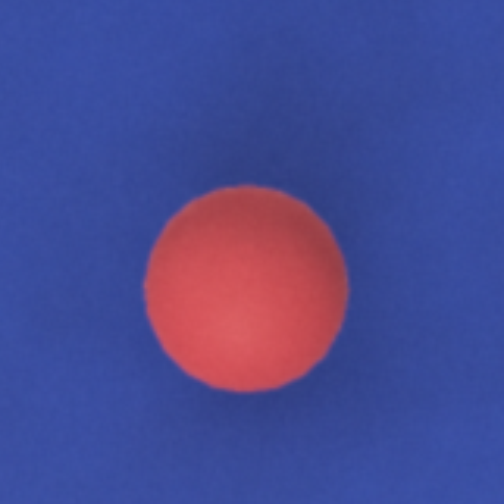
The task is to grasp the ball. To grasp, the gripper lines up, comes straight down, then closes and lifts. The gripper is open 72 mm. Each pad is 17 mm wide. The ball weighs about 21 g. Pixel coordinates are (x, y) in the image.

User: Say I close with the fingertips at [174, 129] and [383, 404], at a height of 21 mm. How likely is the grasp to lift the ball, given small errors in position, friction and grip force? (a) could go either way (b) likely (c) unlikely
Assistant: b
